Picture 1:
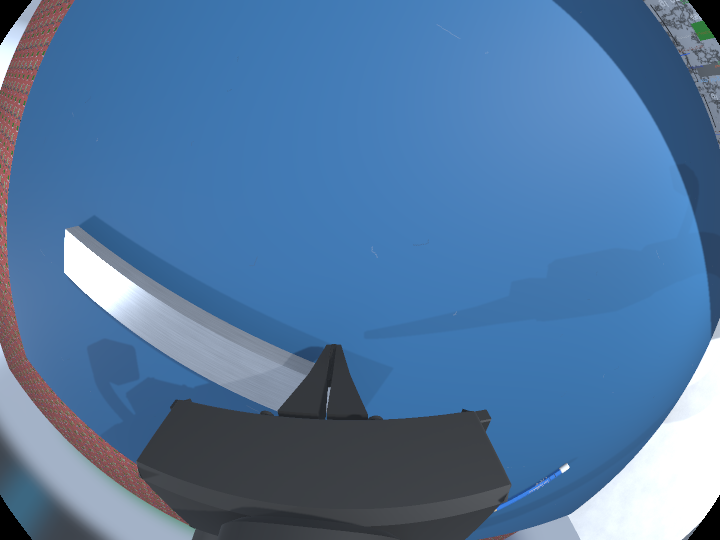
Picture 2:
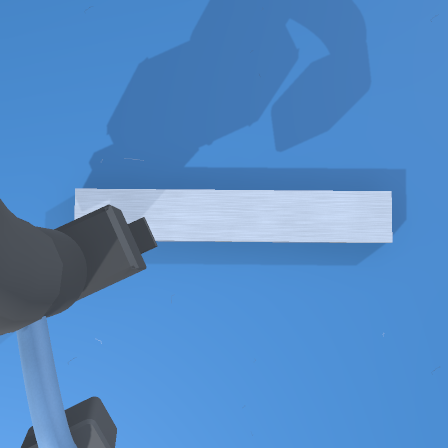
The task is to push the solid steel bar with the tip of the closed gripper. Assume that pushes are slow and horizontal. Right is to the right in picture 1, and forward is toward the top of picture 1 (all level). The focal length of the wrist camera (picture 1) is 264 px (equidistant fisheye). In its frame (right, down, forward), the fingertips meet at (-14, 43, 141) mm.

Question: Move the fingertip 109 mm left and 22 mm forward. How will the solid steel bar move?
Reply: It slides along with almost no turn.
